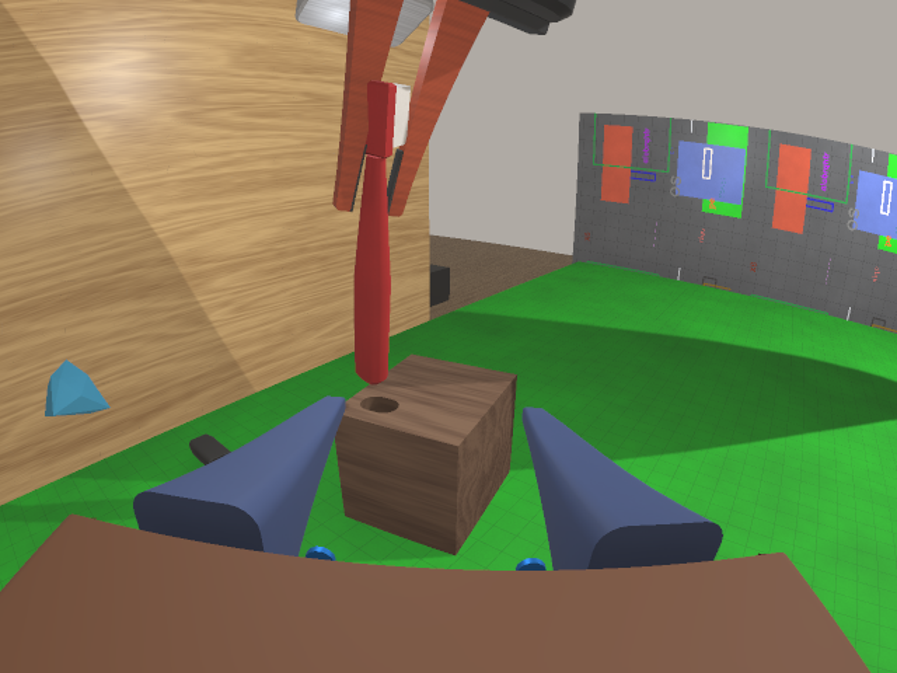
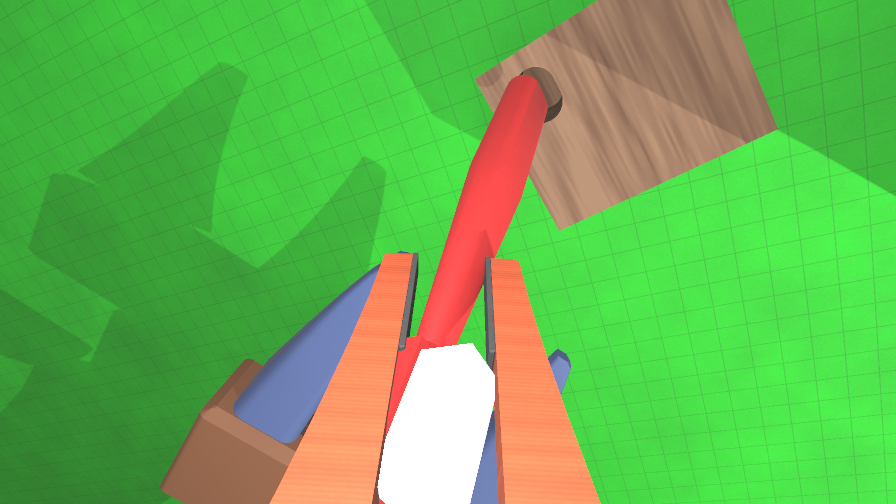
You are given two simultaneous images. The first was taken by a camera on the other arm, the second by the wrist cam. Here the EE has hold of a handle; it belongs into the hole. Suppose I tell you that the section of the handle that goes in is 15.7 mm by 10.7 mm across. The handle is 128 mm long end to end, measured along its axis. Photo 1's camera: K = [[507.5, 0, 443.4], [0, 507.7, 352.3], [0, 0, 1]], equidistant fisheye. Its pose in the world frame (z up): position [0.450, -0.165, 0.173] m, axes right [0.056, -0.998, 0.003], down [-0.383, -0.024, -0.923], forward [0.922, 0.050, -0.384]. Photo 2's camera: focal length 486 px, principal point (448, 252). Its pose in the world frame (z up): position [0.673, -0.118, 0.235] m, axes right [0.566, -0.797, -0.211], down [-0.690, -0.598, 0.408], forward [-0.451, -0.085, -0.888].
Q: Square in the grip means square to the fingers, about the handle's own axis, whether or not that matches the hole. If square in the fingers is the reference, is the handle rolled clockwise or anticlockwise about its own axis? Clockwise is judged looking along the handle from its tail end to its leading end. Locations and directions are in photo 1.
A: anticlockwise
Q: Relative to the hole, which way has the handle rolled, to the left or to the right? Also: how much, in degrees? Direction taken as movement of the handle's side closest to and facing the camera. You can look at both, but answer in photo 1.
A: left, 7 degrees
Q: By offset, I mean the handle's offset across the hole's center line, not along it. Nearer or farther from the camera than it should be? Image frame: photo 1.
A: farther
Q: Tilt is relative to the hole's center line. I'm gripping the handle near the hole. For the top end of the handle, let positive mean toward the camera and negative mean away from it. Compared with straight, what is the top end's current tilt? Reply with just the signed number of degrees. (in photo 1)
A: 17
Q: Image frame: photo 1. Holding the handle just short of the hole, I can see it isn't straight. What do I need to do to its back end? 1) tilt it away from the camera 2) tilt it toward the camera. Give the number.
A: 1
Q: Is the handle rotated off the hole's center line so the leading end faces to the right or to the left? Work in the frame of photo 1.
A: left
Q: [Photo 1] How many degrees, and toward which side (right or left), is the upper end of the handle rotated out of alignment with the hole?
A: 3° to the right
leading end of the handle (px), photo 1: (371, 378)
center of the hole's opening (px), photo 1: (379, 404)
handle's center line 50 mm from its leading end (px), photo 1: (372, 283)
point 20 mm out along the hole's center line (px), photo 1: (377, 364)
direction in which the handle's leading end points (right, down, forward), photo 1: [-0.09, 0.77, 0.63]
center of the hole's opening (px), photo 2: (538, 95)
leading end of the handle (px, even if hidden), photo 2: (528, 94)
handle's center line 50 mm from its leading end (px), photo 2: (496, 181)
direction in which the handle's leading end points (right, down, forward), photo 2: [0.27, -0.65, 0.71]
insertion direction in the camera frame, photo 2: [0.21, -0.41, 0.89]
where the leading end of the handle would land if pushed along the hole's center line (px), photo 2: (531, 89)
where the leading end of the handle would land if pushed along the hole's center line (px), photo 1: (373, 404)
